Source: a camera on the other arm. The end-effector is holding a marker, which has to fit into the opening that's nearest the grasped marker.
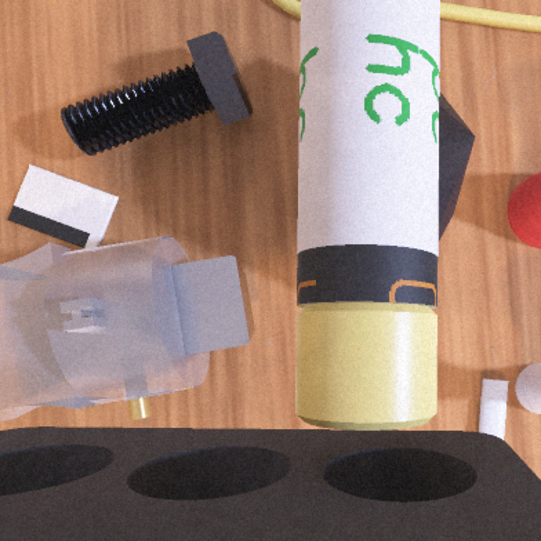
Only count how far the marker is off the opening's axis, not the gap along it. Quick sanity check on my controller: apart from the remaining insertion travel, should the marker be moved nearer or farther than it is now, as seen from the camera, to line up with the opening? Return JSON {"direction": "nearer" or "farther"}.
{"direction": "farther"}
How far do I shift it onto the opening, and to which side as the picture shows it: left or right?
4.3 mm to the right
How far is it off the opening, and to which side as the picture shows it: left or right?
4.3 mm to the left
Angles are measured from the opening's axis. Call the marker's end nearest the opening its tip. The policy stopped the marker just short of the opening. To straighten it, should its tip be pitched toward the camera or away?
Its tip should be pitched away from the camera.
